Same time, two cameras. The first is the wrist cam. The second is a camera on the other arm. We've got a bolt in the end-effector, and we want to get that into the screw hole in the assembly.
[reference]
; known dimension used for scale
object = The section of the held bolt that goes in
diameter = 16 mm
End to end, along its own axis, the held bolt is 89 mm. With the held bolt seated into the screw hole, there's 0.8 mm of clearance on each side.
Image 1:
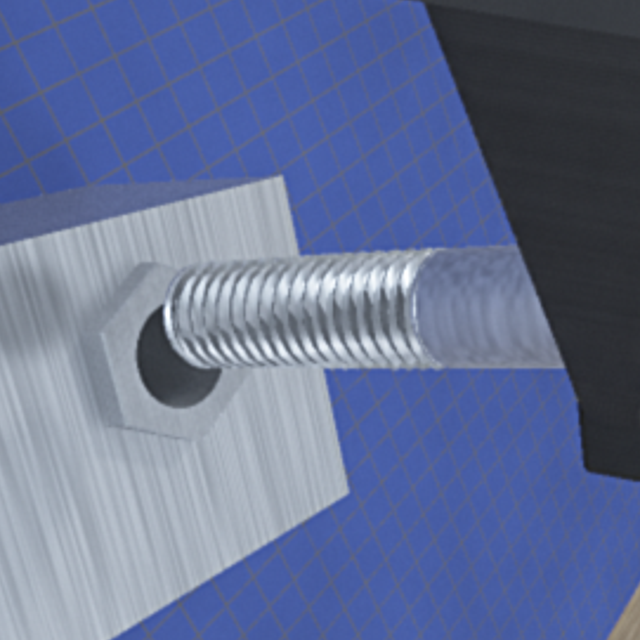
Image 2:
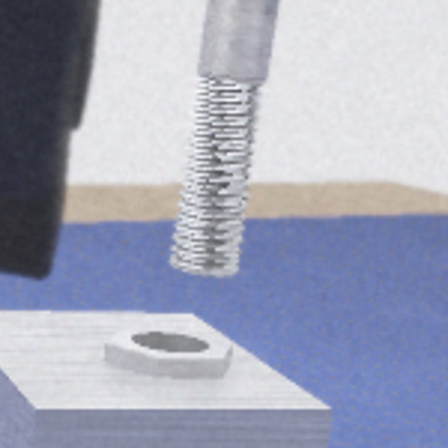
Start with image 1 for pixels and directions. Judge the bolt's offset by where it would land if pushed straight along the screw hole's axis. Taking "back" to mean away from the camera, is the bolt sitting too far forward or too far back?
too far forward
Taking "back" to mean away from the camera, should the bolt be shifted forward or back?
back
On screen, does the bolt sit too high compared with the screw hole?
Yes
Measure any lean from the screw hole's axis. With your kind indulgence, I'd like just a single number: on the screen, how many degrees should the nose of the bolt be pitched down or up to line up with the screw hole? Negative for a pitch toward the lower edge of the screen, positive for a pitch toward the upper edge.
+2°
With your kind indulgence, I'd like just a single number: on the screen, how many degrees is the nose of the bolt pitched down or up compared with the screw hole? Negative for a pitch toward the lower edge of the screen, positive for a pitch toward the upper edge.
-2°
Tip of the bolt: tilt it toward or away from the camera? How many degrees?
Away, 2°
